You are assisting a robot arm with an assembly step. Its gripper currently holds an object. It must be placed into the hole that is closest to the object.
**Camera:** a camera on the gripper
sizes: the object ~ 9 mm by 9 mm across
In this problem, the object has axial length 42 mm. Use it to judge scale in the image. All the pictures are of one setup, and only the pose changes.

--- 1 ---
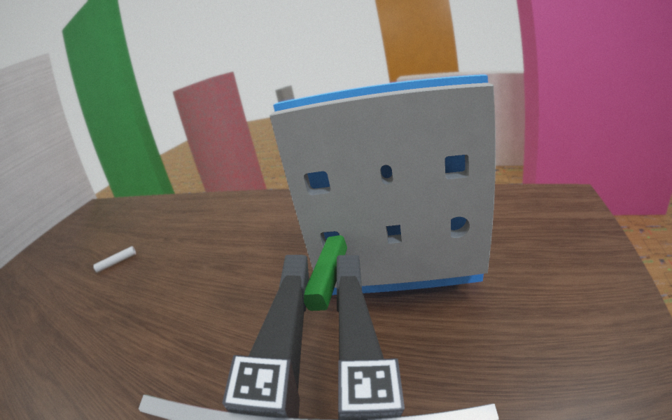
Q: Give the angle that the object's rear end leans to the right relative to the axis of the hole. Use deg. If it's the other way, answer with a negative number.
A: -5

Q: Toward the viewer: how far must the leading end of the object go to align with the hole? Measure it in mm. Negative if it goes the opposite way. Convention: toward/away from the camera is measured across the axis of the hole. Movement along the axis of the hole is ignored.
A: -1.2

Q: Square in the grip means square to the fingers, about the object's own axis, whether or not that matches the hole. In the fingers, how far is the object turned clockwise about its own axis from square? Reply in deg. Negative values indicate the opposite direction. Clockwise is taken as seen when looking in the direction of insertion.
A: -17

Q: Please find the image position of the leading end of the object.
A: (337, 243)

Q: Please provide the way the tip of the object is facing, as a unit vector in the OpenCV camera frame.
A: [0.21, -0.46, 0.86]

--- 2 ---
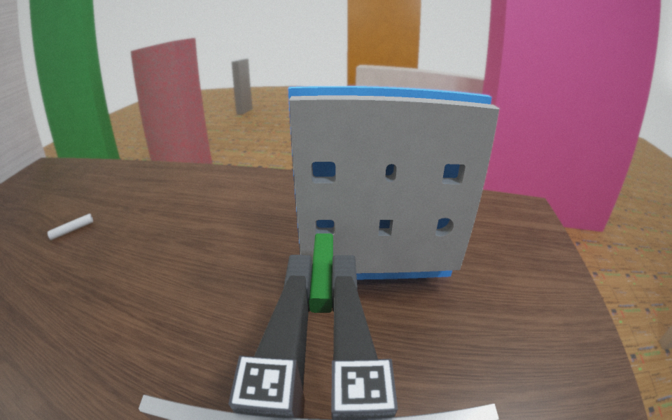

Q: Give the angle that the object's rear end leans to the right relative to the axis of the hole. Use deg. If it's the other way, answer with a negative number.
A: 0

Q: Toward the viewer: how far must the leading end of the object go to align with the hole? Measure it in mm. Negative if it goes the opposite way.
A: 0.0

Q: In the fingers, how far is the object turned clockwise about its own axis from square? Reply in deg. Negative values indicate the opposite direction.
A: 0

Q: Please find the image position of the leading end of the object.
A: (324, 240)

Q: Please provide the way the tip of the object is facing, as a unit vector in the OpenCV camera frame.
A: [0.00, -0.53, 0.85]

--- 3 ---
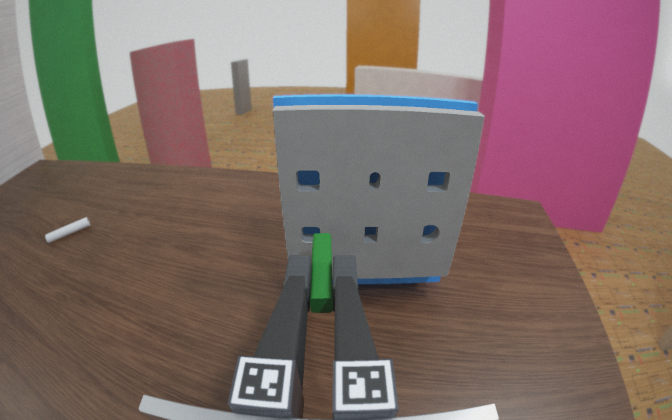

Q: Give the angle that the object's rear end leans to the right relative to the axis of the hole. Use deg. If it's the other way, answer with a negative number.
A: 2

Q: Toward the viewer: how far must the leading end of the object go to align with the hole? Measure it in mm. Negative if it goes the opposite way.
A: -5.0

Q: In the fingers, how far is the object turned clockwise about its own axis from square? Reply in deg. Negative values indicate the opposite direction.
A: 0

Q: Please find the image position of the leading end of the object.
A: (322, 240)

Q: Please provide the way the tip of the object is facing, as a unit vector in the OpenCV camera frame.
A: [-0.03, -0.53, 0.85]

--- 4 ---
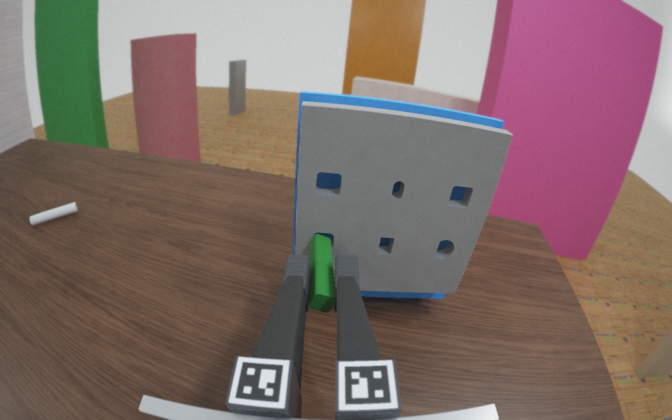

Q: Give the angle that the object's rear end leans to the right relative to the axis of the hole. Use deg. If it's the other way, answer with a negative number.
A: 3

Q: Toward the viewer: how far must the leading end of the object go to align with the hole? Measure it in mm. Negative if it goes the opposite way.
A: 0.0

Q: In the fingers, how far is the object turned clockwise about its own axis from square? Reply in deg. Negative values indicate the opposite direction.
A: 24

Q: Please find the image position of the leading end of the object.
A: (320, 243)

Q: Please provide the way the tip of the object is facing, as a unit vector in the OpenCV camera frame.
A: [-0.07, -0.47, 0.88]

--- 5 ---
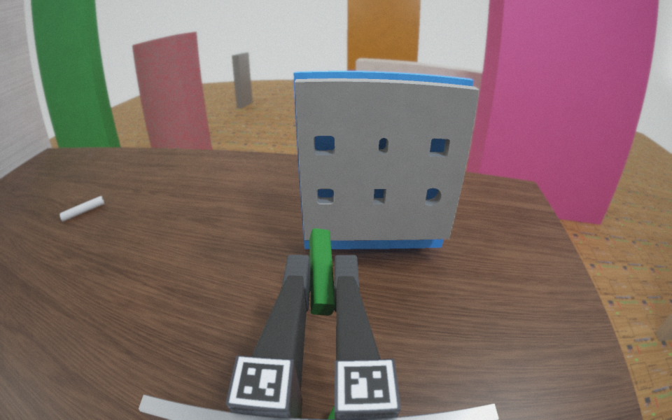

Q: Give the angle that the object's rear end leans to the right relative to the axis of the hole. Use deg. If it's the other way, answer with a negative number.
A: 5

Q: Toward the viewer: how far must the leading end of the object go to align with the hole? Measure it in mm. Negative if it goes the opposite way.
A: 0.4

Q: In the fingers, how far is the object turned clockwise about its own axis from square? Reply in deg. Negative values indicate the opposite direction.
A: 15

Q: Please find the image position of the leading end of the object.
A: (319, 235)

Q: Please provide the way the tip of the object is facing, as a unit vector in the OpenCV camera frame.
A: [-0.07, -0.65, 0.76]

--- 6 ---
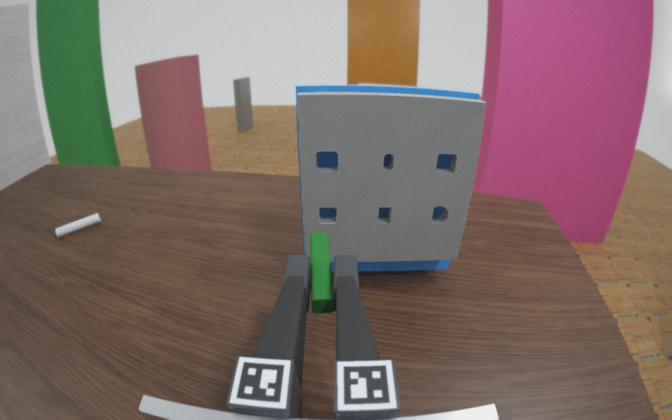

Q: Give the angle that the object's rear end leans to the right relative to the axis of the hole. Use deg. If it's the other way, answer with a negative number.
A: 5

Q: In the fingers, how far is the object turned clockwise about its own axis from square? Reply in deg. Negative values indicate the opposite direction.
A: 0

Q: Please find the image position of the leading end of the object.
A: (319, 239)

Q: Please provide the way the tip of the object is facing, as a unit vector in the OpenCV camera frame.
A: [-0.08, -0.55, 0.83]
